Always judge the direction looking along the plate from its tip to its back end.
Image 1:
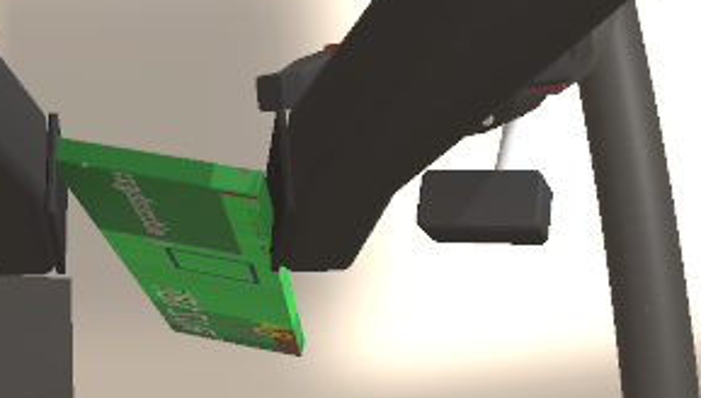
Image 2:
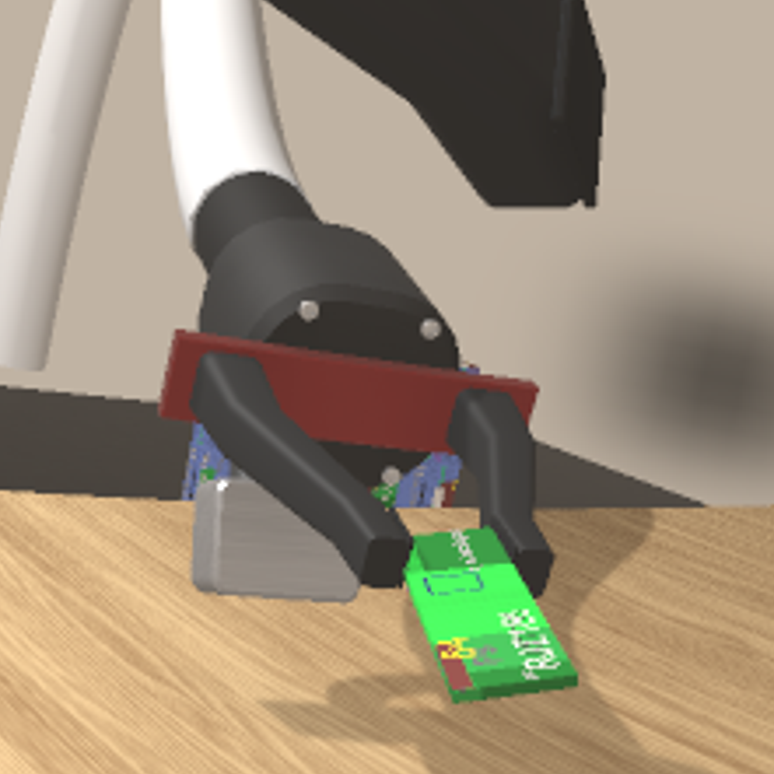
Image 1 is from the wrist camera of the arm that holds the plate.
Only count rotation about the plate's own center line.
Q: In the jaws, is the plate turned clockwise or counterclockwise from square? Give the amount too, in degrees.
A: 15 degrees counterclockwise
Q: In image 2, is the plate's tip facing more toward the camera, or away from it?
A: Toward
